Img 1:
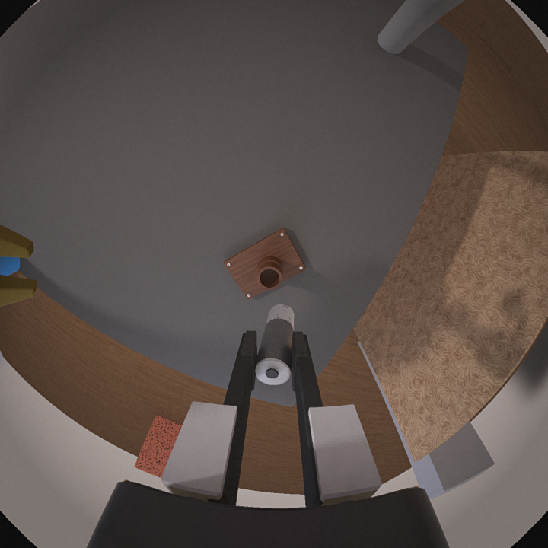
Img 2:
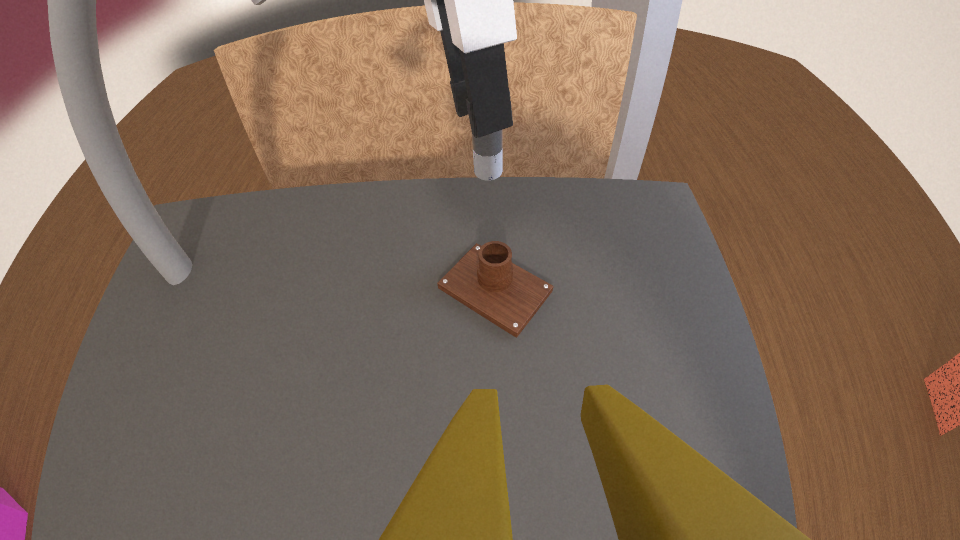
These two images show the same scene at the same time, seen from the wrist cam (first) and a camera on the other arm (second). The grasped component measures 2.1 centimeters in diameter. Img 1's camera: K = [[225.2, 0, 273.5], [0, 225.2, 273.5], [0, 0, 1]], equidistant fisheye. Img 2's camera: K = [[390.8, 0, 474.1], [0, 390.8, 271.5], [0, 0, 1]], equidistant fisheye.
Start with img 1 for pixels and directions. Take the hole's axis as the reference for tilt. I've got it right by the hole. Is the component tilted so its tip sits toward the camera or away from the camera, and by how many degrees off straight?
Tip away from the camera, 3°

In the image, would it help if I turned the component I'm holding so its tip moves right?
No

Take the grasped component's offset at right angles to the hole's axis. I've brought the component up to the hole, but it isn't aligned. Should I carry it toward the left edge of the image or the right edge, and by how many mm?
The left edge, 11.7 mm

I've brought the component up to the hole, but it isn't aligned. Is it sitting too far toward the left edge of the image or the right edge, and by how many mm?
The right edge, 11.7 mm

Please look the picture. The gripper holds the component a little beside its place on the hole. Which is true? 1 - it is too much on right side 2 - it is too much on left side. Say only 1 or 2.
1
